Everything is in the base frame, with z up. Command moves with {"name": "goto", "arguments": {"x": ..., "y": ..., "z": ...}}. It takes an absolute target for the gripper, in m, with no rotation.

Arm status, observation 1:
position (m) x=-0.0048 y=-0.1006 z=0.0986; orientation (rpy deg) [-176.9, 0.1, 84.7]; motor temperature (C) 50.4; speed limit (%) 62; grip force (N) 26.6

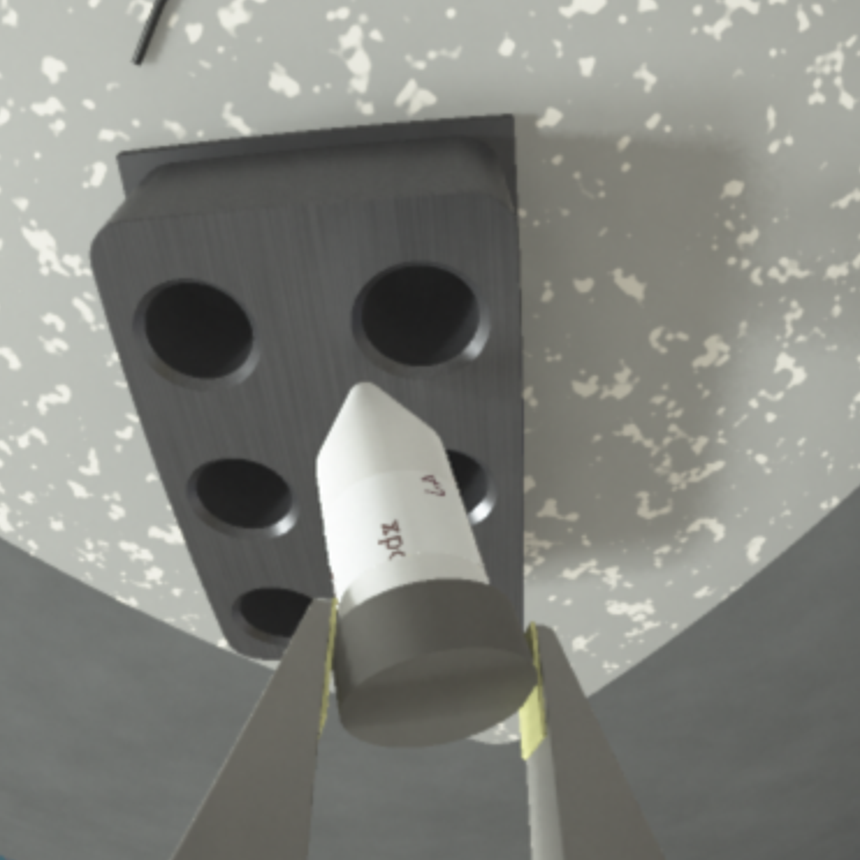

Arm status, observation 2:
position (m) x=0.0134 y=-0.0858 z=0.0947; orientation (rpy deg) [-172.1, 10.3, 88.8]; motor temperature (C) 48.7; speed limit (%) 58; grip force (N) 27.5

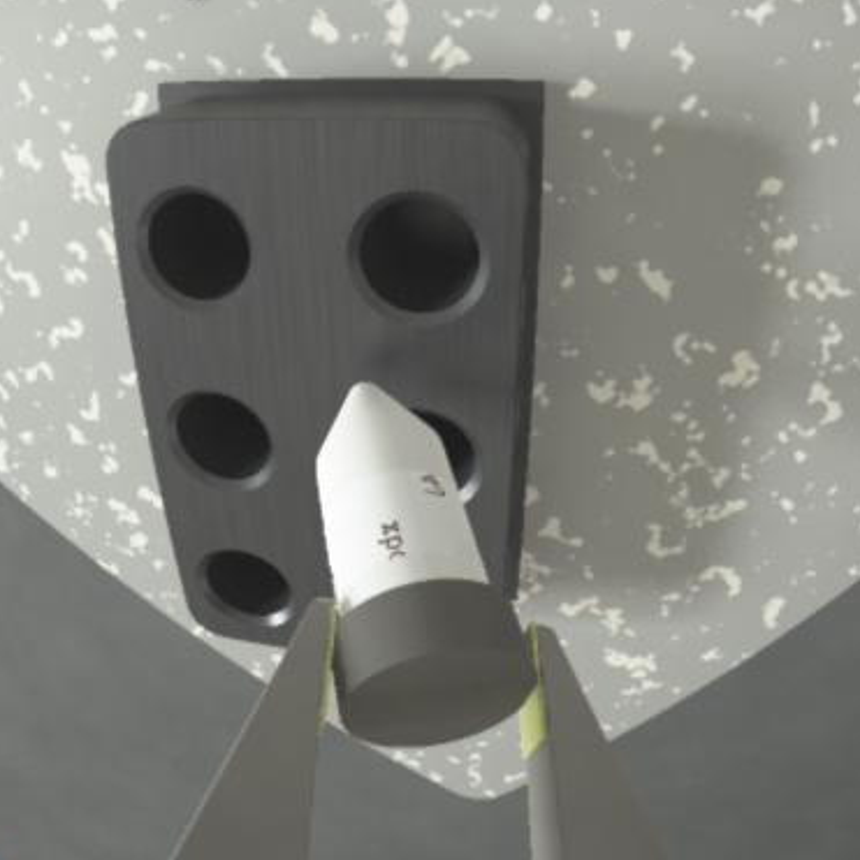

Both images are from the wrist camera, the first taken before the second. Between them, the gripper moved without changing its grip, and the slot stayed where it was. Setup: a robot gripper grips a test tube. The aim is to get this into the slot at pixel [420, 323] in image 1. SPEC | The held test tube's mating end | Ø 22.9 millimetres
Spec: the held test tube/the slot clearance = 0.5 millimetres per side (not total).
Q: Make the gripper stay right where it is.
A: {"name": "goto", "arguments": {"x": 0.0134, "y": -0.0858, "z": 0.0947}}

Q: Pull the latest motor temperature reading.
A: 48.7 C

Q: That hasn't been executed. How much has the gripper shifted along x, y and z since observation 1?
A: x=0.0182 y=0.0148 z=-0.0039
